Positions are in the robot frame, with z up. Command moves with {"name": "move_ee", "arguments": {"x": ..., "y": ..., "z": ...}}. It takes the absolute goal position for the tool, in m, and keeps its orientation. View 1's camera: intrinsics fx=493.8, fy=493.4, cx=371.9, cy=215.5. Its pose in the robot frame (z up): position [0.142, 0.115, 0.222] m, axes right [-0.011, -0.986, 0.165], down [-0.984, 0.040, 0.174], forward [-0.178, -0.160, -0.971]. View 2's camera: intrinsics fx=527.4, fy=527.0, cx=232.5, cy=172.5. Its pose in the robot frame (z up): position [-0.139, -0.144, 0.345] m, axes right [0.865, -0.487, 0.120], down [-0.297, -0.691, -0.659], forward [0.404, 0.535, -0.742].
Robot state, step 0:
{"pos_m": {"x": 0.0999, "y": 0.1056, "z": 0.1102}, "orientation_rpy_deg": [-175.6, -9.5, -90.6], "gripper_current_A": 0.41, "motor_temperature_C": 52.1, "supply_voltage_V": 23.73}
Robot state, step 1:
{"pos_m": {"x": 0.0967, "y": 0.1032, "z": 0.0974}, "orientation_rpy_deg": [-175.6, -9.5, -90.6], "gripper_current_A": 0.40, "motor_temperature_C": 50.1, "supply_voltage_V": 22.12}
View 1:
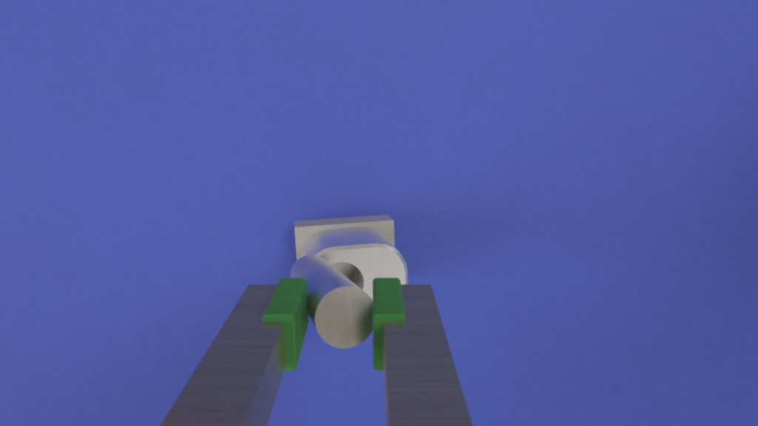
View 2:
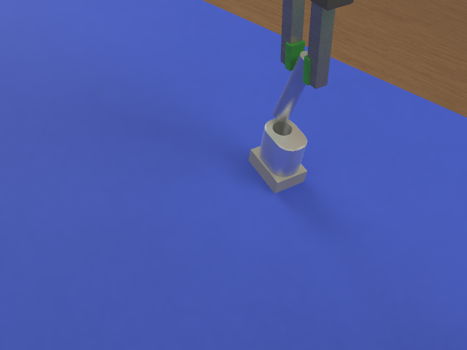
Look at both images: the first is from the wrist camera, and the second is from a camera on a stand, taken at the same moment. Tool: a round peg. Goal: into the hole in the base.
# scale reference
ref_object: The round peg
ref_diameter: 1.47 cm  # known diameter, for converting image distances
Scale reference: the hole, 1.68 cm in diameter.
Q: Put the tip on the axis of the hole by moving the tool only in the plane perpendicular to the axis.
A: {"name": "move_ee", "arguments": {"x": 0.0915, "y": 0.0920, "z": 0.0974}}

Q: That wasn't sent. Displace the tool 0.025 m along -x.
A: {"name": "move_ee", "arguments": {"x": 0.0717, "y": 0.1032, "z": 0.0974}}

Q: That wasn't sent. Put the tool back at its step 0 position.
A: {"name": "move_ee", "arguments": {"x": 0.0999, "y": 0.1056, "z": 0.1102}}
